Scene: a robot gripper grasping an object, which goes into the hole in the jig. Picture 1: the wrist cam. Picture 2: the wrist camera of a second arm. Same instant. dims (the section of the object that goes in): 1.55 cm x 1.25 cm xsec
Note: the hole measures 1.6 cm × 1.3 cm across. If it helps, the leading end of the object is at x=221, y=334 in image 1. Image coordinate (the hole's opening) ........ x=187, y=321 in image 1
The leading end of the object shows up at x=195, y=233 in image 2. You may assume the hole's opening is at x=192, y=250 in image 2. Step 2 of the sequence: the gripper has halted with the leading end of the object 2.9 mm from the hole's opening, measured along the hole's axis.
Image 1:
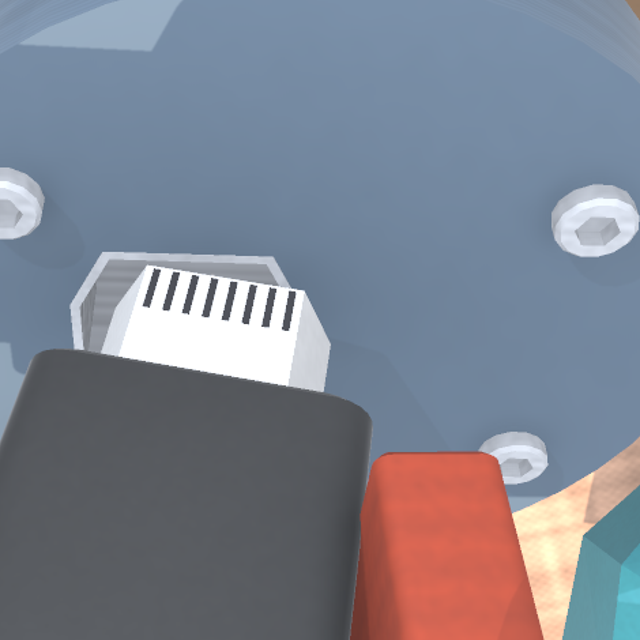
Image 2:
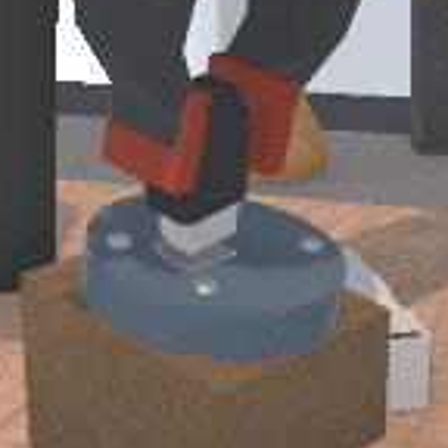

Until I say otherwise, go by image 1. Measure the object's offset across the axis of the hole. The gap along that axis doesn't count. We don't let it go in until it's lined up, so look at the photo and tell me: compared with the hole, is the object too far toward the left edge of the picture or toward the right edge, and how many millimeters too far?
Toward the right edge, 2.6 mm
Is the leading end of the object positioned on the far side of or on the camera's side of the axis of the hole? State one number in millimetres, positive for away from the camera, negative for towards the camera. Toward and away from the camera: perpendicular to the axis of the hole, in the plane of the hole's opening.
-2.1
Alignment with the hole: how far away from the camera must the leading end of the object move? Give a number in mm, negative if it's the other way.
+2.1
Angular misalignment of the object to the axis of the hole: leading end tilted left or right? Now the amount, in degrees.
Right, 9 degrees
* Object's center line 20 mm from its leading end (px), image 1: x=162, y=584
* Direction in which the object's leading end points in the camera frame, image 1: [0.20, -0.69, 0.70]
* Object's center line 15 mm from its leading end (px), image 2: x=197, y=178
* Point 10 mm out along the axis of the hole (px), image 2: x=198, y=212
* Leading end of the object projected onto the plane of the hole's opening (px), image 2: x=193, y=244
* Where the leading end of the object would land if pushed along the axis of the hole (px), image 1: x=222, y=304
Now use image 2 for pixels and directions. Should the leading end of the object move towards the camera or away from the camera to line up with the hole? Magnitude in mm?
Towards, 3.3 mm
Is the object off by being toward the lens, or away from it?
Away from the lens, 3.3 mm.
